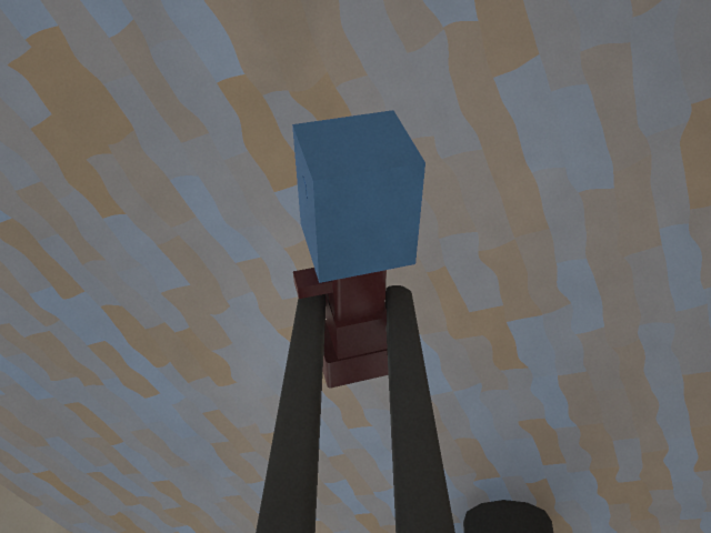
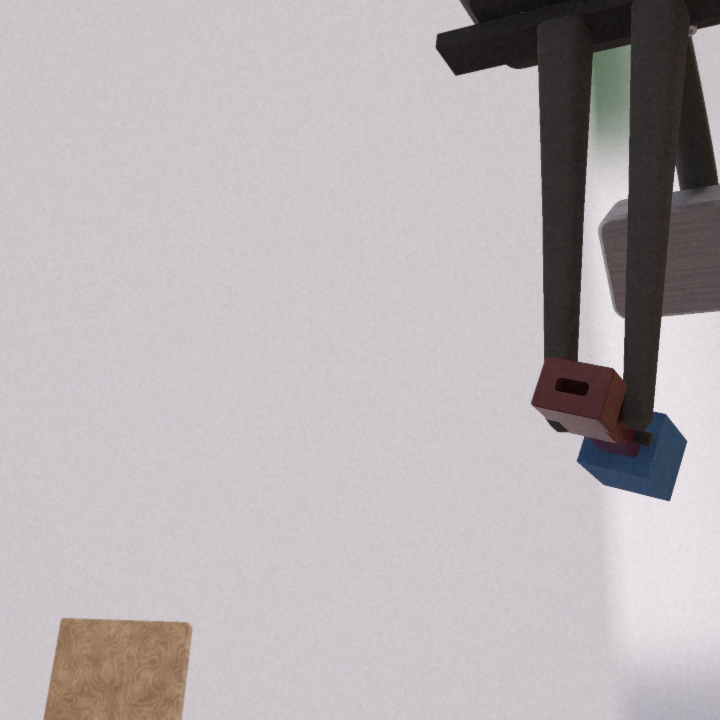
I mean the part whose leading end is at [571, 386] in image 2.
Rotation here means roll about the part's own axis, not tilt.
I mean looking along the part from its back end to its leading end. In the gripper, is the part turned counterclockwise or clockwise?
Counterclockwise
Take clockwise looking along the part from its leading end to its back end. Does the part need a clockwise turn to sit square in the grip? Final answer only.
No
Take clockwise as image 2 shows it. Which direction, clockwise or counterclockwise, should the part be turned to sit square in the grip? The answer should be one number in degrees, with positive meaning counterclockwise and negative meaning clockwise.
15
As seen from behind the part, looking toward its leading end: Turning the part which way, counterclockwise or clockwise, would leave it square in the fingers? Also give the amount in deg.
Clockwise, 15°
